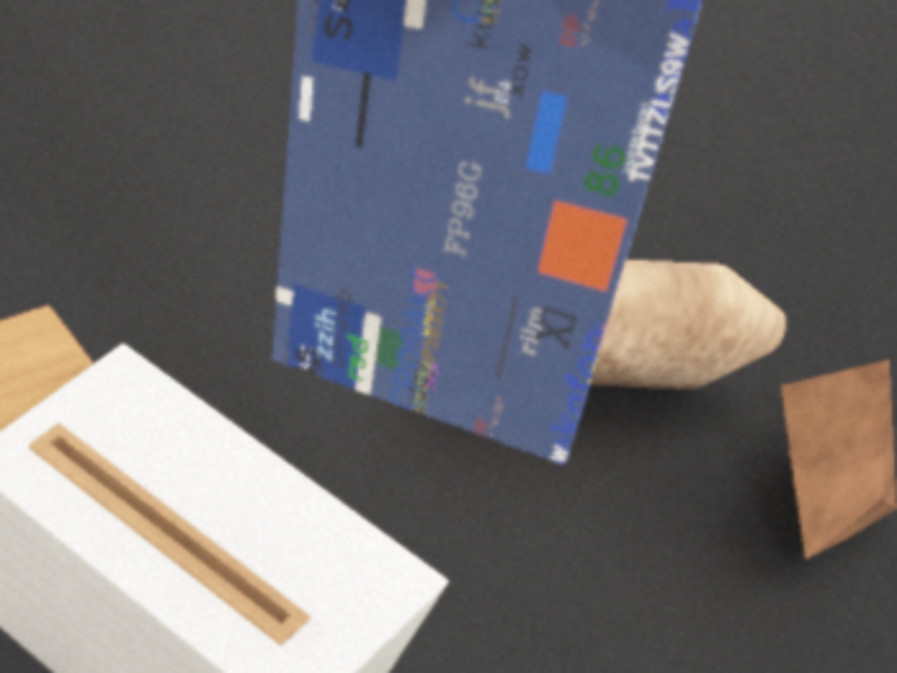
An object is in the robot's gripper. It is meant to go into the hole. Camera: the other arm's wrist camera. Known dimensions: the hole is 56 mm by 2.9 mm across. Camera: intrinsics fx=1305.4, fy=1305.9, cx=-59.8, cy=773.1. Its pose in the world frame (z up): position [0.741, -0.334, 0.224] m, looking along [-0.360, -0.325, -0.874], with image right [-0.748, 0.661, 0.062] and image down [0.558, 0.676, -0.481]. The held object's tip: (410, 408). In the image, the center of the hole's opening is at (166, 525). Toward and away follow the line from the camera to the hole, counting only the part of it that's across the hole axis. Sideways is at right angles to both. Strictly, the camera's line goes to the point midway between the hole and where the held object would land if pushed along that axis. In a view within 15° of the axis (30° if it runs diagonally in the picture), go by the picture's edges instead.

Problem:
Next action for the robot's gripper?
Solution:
Swing the object's top 14 degrees to the right and 4 degrees toward the viewer, pivoting on its tip. Roll it 3 degrees clockwise, as seen from its top. Shift the object 31 mm to the left and 21 mm toward the viewer. Then push it straight in.
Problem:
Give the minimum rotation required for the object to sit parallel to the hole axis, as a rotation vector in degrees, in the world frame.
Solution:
[-15, -2, 0]
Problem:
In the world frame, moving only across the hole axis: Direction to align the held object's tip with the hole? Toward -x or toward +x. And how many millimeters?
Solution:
32 mm +x
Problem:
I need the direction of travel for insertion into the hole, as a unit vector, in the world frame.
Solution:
[0.00, 0.00, -1.00]
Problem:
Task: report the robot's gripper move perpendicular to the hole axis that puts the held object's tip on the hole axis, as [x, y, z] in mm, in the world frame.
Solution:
[31.6, -19.8, 0.0]
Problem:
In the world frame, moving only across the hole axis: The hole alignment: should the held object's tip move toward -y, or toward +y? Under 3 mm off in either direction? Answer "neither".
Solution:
-y
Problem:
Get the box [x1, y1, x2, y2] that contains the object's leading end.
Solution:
[278, 360, 558, 462]
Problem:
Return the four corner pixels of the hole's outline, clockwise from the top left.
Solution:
(49, 442), (59, 434), (291, 613), (281, 623)
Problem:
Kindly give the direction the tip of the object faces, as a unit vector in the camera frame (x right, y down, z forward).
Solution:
[0.13, 0.62, 0.78]
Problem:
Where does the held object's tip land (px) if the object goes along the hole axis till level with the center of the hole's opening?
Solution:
(358, 507)
